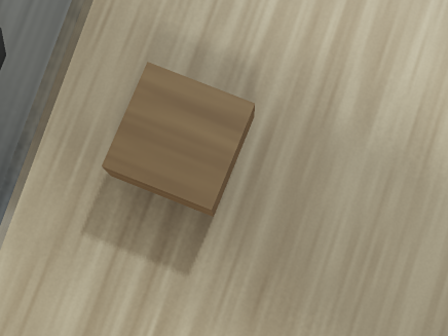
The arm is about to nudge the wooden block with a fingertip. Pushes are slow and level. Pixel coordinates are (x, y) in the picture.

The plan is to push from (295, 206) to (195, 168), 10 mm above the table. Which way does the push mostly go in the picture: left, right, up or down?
left

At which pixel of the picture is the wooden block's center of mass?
(181, 140)

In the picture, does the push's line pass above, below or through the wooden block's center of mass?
Below it

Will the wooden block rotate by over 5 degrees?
Yes
